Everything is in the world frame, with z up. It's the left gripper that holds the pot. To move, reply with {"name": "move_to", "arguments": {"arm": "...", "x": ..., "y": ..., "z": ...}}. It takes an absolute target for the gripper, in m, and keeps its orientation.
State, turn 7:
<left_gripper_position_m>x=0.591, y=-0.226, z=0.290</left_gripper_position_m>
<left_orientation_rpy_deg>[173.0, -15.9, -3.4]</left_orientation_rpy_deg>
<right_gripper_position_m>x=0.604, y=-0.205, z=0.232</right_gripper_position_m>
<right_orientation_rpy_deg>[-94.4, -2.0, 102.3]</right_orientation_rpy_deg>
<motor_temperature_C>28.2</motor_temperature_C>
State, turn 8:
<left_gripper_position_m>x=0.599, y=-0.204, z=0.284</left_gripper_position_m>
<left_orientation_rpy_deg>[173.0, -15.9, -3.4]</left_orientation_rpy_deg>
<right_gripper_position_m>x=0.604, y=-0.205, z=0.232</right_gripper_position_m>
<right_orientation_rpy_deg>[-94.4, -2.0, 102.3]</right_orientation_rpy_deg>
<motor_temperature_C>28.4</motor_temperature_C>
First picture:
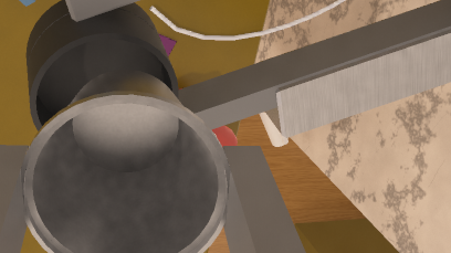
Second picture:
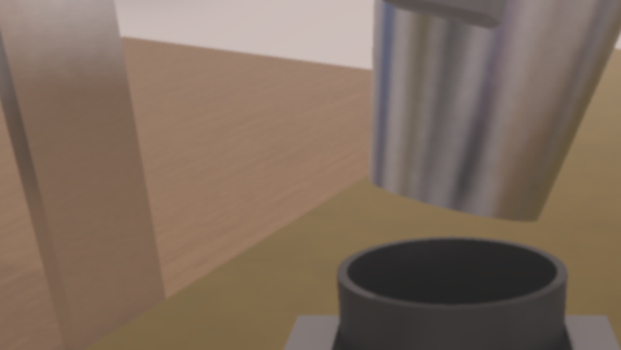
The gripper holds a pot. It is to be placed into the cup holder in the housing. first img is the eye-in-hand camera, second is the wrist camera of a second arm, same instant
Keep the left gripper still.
{"name": "move_to", "arguments": {"arm": "left", "x": 0.599, "y": -0.204, "z": 0.284}}
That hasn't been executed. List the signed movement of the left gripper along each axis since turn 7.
x=0.008, y=0.022, z=-0.006
